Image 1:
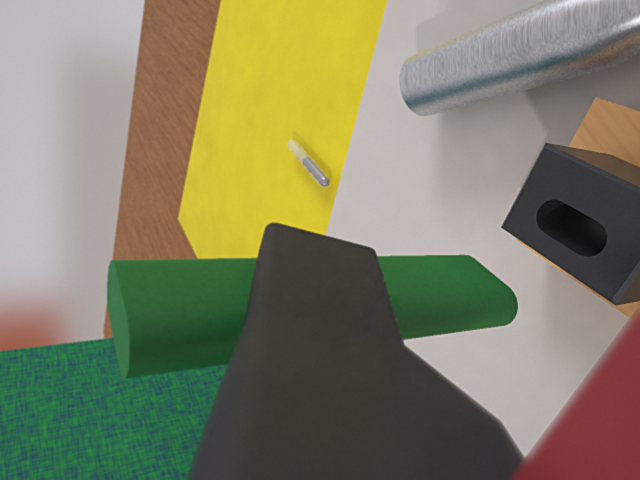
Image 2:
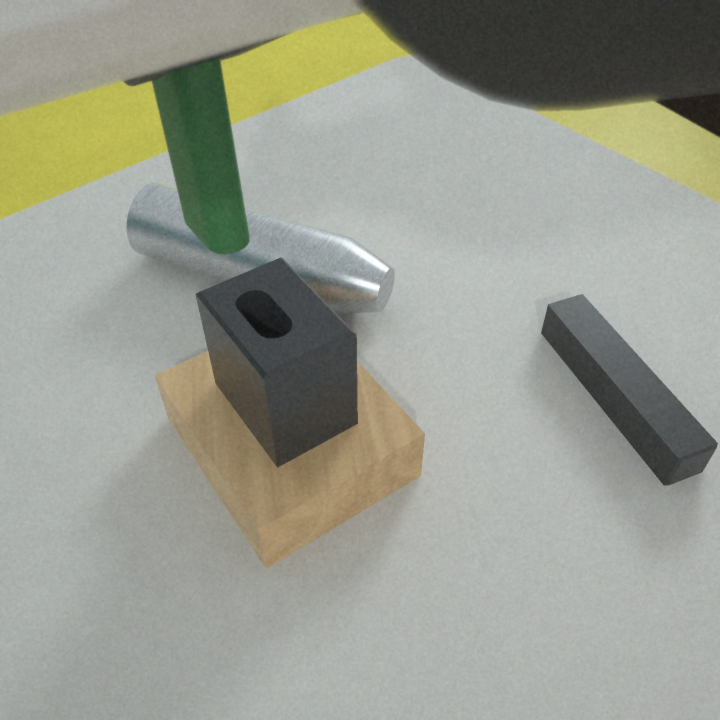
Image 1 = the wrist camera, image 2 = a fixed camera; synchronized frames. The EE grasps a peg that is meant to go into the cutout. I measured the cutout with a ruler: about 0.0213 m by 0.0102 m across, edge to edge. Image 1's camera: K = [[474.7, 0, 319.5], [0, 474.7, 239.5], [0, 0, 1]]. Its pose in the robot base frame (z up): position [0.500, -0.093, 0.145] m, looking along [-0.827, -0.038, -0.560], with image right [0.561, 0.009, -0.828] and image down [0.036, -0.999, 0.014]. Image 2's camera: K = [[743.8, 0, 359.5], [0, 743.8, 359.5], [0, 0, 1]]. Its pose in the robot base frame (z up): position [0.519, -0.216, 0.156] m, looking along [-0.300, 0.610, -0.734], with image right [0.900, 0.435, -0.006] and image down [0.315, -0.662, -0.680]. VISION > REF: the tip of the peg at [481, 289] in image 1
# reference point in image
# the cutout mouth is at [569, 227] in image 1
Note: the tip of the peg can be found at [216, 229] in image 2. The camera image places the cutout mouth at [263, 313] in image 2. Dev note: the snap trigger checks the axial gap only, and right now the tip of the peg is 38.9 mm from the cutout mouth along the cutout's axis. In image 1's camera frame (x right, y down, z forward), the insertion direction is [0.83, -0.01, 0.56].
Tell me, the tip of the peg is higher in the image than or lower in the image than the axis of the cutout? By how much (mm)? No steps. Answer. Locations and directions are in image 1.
Lower, 14.3 mm
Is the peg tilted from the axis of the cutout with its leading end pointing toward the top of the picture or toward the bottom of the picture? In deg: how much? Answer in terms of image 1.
Down, 1.3°
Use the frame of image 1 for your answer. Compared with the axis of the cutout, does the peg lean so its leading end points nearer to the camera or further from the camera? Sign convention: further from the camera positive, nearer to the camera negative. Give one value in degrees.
-1.9
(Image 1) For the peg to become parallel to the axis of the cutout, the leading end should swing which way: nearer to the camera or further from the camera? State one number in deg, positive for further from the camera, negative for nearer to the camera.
1.9
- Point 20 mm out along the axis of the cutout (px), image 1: [527, 227]
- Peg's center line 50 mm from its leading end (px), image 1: [291, 302]
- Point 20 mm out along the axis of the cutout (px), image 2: [255, 256]
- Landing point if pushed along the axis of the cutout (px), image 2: [238, 348]
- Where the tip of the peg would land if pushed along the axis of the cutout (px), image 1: [571, 278]
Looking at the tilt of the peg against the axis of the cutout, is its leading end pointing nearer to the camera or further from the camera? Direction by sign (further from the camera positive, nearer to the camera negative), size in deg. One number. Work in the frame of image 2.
-2.1
